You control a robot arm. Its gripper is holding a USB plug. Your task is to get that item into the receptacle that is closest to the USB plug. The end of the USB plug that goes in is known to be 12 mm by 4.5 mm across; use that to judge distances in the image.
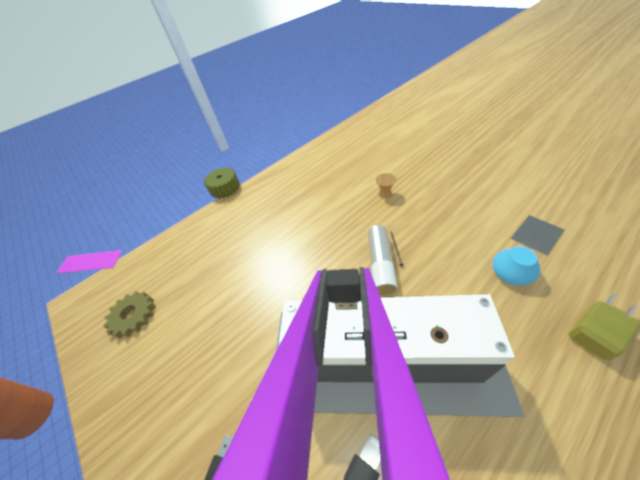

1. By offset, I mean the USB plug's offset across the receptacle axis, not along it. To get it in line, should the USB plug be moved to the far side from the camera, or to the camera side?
To the camera side, 1 mm.

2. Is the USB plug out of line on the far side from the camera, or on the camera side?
On the far side from the camera, 1 mm.

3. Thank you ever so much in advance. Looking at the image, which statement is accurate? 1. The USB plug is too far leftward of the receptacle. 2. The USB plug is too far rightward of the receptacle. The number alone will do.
1
